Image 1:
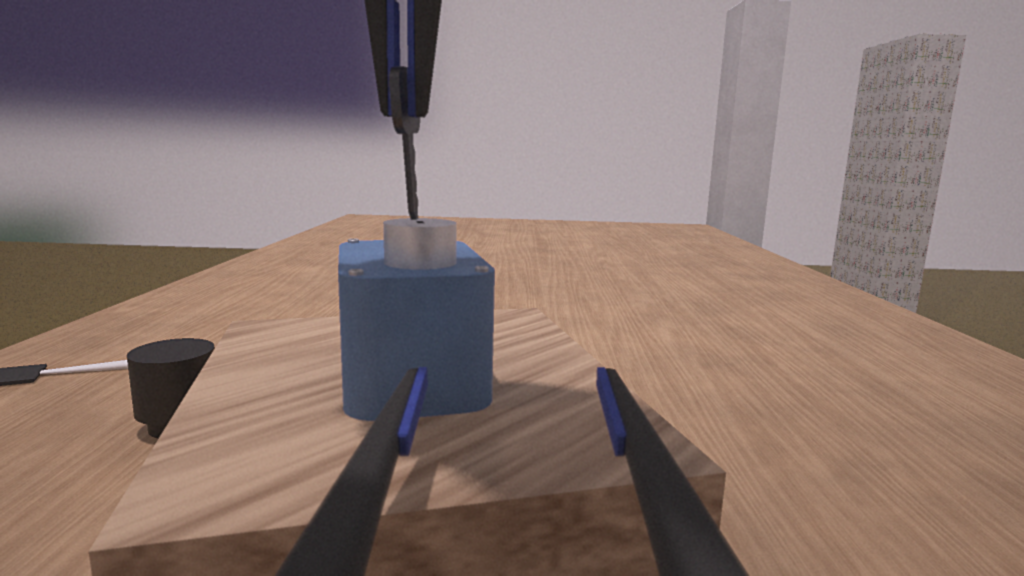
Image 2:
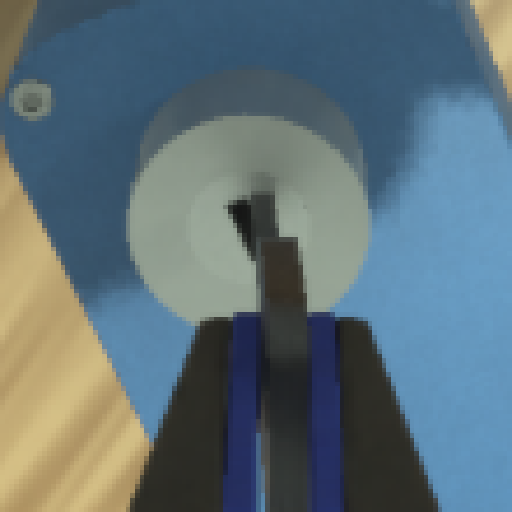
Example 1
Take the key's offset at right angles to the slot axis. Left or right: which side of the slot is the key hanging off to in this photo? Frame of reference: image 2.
right
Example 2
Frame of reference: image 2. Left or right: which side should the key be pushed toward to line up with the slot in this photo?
left
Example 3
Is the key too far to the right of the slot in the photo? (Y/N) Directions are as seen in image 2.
Y
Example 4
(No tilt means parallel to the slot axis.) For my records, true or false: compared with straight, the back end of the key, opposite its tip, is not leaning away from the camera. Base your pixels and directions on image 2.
True
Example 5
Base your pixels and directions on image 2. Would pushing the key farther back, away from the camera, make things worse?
No
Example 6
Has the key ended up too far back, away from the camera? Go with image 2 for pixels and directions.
No
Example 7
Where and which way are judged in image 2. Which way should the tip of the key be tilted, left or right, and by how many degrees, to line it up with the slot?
Right, 3 degrees
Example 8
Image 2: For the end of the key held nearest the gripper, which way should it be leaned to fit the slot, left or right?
left
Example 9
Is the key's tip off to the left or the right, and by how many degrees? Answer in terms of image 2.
The left, 3°
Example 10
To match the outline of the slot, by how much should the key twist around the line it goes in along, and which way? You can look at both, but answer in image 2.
Anticlockwise, 23°.
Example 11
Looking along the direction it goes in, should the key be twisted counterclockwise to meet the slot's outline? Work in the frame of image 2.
Yes.
